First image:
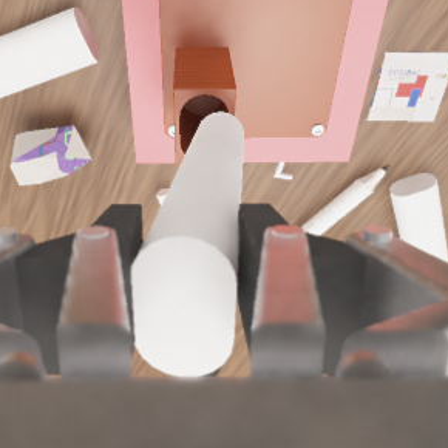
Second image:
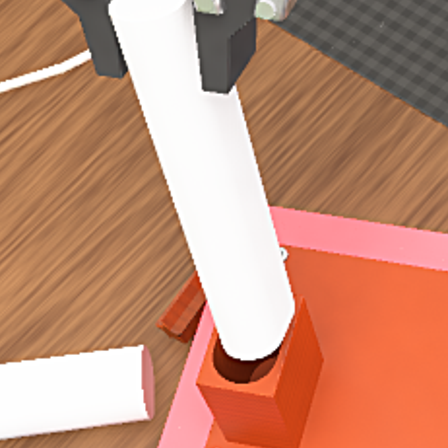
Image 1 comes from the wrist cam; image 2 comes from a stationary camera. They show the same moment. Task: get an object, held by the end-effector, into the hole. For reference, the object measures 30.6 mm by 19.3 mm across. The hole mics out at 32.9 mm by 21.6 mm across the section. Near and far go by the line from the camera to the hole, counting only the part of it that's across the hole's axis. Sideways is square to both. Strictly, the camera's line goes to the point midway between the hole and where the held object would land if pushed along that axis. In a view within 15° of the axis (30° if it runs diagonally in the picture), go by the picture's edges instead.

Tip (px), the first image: (220, 149)
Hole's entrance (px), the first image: (204, 130)
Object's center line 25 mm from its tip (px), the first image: (216, 166)
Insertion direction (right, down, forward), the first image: [0.00, -0.64, 0.77]
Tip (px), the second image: (259, 323)
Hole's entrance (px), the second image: (250, 338)
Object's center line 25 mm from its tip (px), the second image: (241, 265)
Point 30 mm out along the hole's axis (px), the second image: (231, 294)
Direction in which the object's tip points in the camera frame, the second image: [0.09, 0.69, 0.72]
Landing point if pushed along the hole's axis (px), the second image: (267, 344)
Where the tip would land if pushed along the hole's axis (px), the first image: (218, 132)

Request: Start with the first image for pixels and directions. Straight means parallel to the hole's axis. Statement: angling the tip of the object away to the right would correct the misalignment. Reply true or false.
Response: false

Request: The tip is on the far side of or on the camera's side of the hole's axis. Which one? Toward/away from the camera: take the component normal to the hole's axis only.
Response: Far side

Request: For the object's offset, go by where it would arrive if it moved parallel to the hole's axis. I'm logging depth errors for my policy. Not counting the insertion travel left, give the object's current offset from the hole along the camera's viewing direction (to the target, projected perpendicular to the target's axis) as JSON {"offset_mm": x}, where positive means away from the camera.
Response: {"offset_mm": 1.7}

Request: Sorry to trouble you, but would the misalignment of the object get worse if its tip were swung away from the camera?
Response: Yes

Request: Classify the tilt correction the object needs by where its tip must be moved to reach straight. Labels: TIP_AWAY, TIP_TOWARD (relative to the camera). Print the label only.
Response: TIP_TOWARD

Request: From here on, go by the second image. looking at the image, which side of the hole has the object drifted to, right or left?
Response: right
